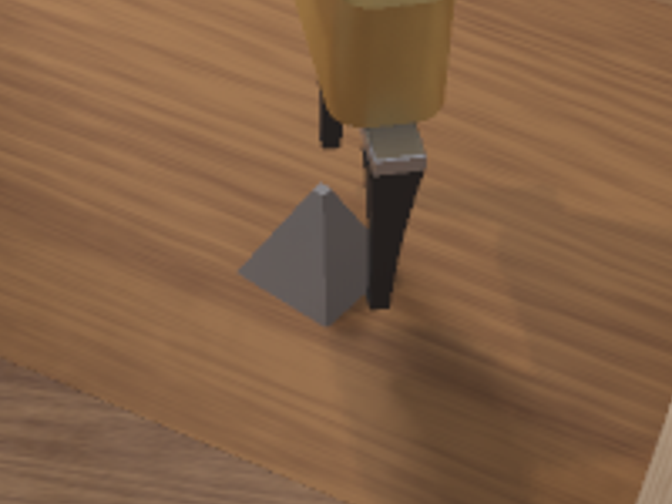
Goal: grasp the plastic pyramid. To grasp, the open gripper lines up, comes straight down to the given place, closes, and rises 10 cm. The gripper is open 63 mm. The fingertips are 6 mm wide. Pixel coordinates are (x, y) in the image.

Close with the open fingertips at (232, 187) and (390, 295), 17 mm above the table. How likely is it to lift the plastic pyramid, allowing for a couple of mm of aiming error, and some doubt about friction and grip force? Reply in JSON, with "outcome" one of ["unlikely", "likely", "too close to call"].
{"outcome": "likely"}
